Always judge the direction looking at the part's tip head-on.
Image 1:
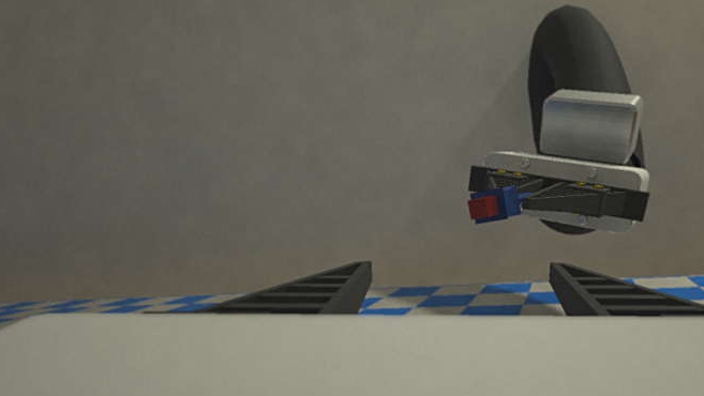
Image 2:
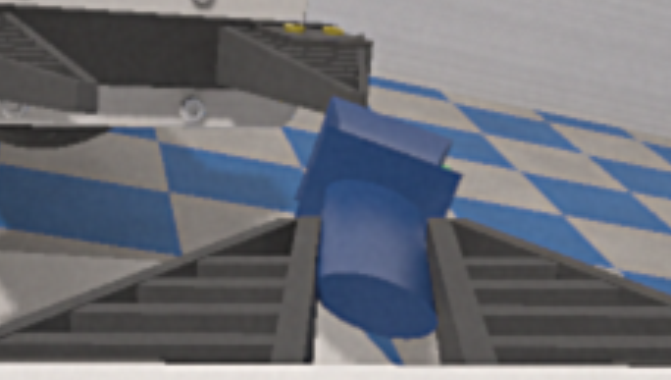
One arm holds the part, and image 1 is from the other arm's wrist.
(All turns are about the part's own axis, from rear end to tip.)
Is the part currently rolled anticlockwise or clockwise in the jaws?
anticlockwise
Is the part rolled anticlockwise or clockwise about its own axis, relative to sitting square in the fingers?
anticlockwise
